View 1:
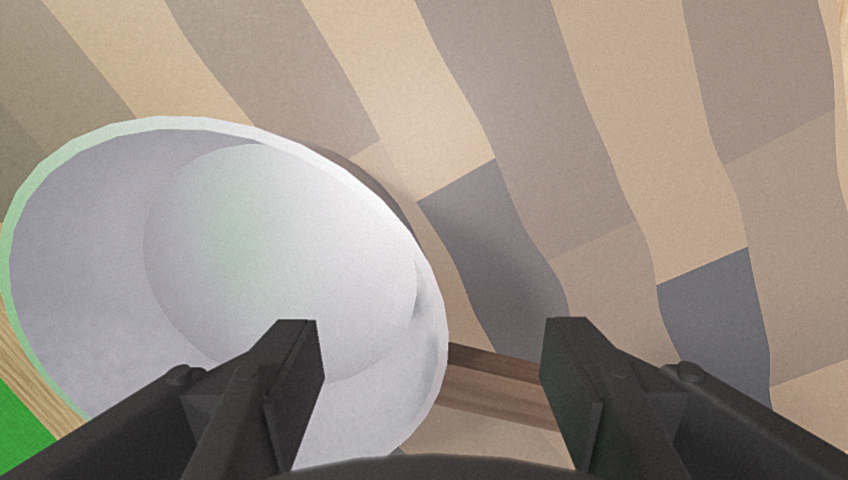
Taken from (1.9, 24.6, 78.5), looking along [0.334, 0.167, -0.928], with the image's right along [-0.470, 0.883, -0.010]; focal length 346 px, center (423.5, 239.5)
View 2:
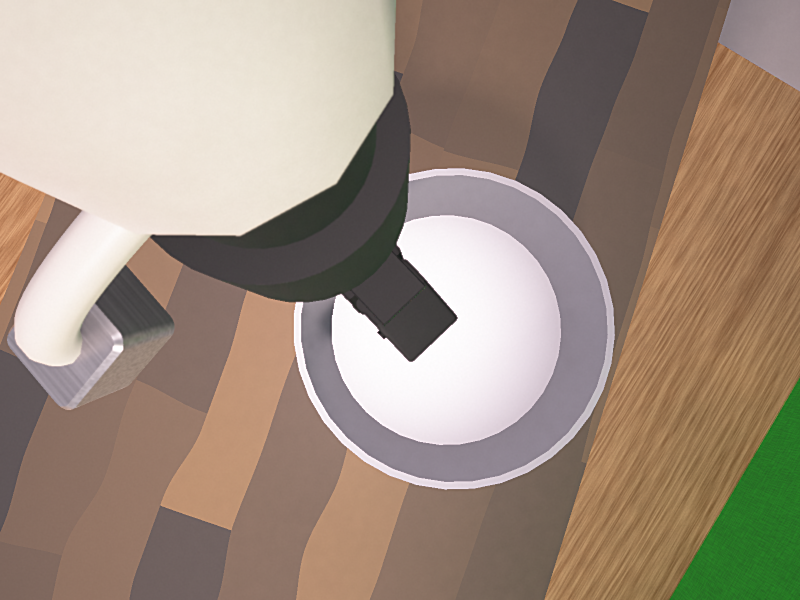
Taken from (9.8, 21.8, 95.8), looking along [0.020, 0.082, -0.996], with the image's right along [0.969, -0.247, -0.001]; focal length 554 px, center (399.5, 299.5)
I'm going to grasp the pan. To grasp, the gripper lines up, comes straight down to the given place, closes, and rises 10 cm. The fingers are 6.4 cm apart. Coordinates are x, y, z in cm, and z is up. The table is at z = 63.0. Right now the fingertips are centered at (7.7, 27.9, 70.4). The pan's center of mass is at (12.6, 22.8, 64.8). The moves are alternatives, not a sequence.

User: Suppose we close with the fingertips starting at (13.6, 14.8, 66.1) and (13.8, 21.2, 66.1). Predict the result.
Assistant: A finger hits the pan on the way in.

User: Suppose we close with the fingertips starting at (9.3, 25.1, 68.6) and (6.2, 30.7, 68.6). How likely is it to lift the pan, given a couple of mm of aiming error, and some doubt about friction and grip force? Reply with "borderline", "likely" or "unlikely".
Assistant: unlikely

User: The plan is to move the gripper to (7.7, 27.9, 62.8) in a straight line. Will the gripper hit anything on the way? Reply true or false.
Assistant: true

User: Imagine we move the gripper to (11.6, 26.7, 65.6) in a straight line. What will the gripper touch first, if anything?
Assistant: The pan

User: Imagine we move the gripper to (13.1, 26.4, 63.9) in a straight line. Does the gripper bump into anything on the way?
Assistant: Yes.
